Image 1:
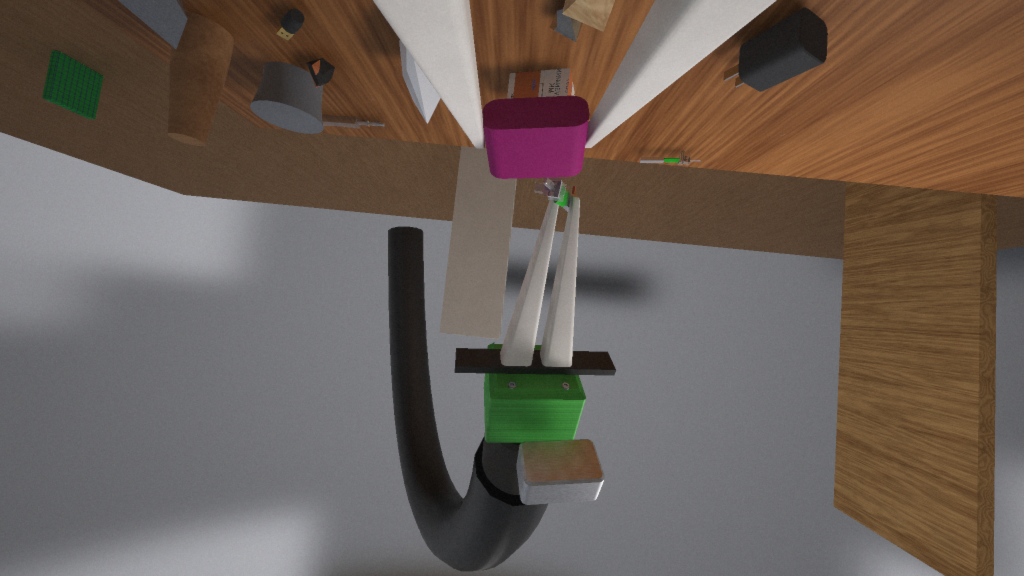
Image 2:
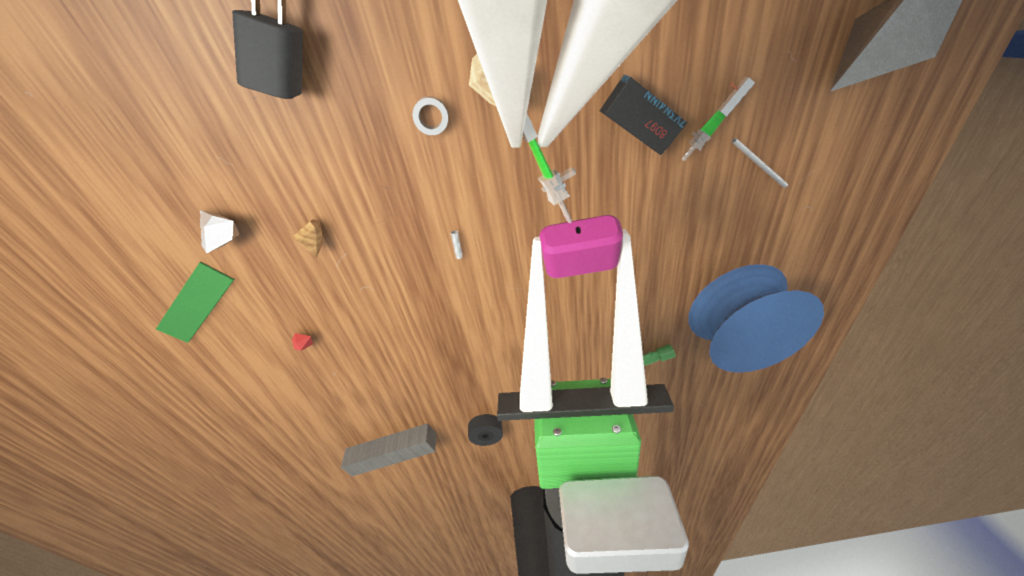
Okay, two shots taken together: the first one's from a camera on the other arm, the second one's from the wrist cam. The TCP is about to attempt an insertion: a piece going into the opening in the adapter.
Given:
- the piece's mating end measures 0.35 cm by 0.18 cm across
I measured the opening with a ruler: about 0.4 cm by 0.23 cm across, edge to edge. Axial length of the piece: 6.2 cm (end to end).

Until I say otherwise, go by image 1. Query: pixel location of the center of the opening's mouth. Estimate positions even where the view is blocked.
[537, 165]

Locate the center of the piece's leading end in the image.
[545, 179]

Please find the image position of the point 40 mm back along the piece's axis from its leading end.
[565, 199]

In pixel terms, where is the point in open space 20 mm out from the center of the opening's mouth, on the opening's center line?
[537, 200]

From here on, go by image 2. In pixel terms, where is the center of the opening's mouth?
[578, 230]

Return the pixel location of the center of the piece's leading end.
[570, 221]

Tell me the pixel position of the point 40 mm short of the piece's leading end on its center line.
[528, 132]

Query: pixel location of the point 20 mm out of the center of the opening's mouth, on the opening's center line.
[577, 200]

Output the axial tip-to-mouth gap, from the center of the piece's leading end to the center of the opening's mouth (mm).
8 mm

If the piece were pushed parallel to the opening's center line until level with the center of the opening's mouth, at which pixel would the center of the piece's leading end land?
[570, 232]

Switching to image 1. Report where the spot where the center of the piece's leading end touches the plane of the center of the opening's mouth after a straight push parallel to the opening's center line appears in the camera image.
[545, 166]

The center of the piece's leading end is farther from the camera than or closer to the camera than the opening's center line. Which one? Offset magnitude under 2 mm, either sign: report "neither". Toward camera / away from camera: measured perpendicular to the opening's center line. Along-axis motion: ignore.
neither

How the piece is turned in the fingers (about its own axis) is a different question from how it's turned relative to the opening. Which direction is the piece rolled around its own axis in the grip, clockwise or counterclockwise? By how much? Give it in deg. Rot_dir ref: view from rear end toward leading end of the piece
Hard to tell from this view: probably between 20° clockwise and 16° counterclockwise. I'd look again from closer, or from another side.

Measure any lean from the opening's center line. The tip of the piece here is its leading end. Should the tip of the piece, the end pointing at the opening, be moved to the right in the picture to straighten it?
Yes

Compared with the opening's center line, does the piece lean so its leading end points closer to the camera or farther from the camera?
Closer

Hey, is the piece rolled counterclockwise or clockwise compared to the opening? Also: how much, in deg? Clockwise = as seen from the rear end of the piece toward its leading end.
Hard to tell from this view: probably between 10° clockwise and 25° counterclockwise. I'd look again from closer, or from another side.

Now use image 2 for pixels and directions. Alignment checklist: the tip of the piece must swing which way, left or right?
left

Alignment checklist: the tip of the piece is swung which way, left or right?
right
